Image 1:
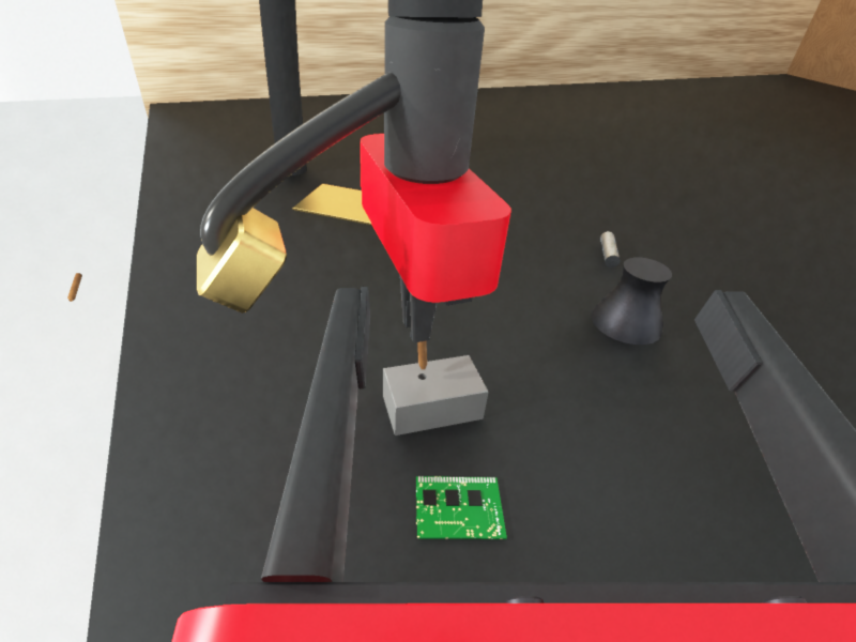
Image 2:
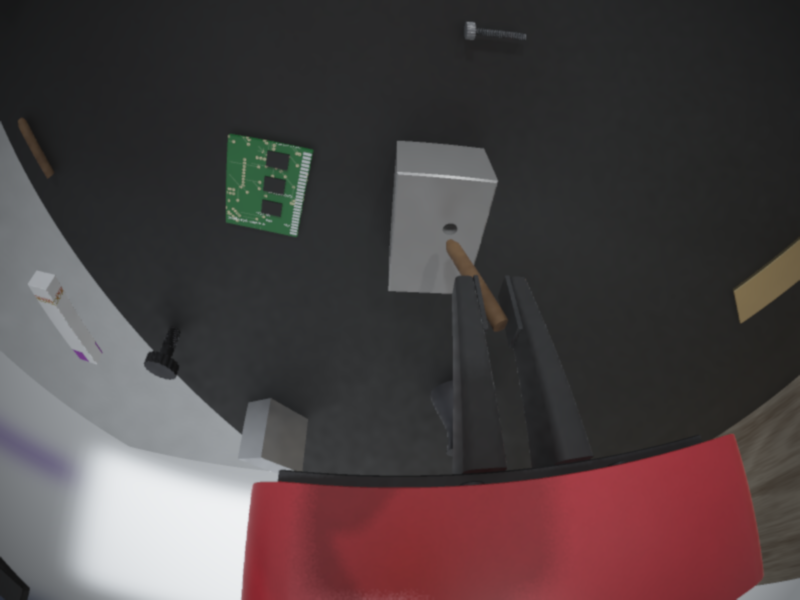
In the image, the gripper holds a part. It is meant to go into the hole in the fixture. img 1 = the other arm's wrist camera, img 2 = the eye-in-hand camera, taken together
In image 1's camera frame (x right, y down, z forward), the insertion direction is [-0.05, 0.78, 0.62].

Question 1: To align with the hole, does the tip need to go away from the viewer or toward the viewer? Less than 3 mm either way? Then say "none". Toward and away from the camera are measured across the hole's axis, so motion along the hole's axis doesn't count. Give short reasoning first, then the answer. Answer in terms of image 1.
Image 1: tip at (423, 368), hole at (422, 376)
Image 2: tip at (449, 242), hole at (450, 229)
Let g be the gap along the axis, d the offset away from image 1's camera, and s the offset to the right in image 1
s ≈ 0.2 mm
In image 1 it looks 5.4 mm out along the axis: 0.71 g + 0.7 d = 5.4
In image 2 it looks -1.1 mm across the axis (right is positive): 0.81 d - 0.59 s = -1.1
Solving: g = 8.8 mm, d = -1.2 mm
Answer: none
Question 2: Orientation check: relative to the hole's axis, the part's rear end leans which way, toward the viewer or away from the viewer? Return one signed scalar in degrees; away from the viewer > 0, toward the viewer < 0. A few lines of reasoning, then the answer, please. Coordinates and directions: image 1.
Tip at (423, 368)
10 mm back along its center line: (422, 355)
If it were straight, that would be at (424, 358)
The difference has a component of 2.9 px away from the viewer
At about 0.98 px/mm, that's 2.9 / 0.98 = 3.0 mm
Its rear end leans asin(3.0 / 10) = 17° that way, so its tip points toward the viewer
Answer: +17
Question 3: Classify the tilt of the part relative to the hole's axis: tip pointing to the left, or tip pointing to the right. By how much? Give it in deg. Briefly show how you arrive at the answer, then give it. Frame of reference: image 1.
Tip at (423, 368)
10 mm back along its center line: (422, 355)
If it were straight, that would be at (424, 358)
The difference has a component of 1.6 px to the left
At about 1.45 px/mm, that's 1.6 / 1.45 = 1.1 mm
Its rear end leans asin(1.1 / 10) = 6° that way, so its tip points to the right
Answer: right, 6°
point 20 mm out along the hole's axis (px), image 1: (423, 355)
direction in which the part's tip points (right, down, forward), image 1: [0.05, 0.93, 0.36]
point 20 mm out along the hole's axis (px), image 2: (455, 262)
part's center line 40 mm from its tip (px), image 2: (497, 318)
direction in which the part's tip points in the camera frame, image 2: [-0.32, -0.73, 0.60]
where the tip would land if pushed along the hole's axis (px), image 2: (447, 228)
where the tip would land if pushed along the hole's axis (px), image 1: (422, 377)
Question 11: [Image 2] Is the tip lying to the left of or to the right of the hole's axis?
left
